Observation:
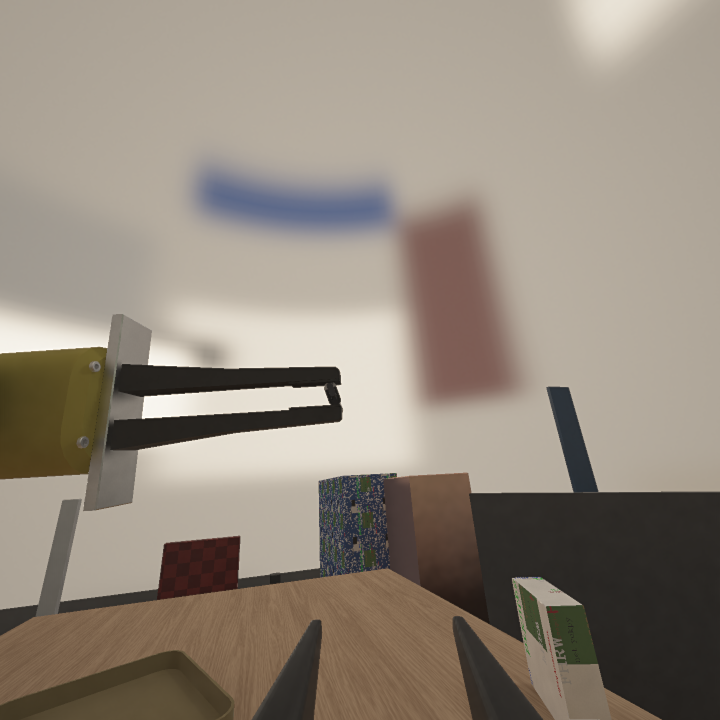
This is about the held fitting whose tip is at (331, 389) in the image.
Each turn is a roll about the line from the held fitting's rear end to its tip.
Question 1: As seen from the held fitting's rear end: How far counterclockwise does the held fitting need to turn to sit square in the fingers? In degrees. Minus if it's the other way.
18
